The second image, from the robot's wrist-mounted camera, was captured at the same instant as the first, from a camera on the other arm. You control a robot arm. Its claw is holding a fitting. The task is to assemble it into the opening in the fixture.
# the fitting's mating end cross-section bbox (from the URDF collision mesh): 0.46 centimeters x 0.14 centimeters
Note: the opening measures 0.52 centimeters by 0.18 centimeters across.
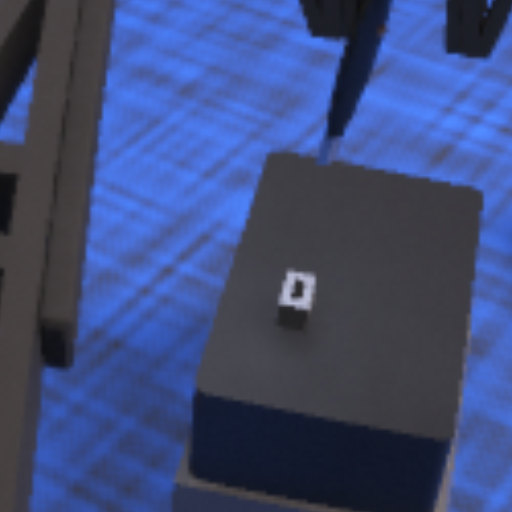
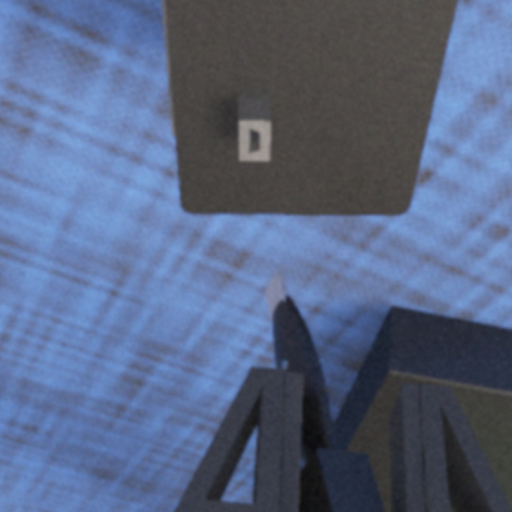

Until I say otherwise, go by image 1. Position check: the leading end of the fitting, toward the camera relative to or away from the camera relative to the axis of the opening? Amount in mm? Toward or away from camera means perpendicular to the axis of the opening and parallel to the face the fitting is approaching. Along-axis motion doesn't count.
toward, 0.6 mm
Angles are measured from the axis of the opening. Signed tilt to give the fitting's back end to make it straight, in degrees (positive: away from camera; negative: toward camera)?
-5°
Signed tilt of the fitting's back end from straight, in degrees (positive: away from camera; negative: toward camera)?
+5°
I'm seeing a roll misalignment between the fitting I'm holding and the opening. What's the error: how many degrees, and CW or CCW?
23° CW
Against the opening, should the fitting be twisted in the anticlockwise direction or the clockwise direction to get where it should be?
anticlockwise
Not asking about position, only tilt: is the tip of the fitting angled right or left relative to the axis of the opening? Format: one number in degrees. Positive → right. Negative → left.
-8
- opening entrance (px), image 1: [298, 289]
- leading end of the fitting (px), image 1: [326, 160]
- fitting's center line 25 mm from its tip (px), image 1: [371, 18]
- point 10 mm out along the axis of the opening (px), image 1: [304, 243]
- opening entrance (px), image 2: [254, 141]
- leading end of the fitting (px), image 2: [274, 281]
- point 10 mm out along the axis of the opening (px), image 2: [257, 188]
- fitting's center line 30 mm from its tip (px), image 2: [318, 451]
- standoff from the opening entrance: 27.6 mm
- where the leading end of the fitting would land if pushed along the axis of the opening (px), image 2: [265, 143]
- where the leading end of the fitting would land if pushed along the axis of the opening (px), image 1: [308, 293]
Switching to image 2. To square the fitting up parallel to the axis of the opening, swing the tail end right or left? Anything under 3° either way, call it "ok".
left
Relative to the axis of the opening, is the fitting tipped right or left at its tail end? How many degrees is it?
right, 8°
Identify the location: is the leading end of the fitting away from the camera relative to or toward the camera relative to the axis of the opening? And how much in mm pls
away, 0.6 mm
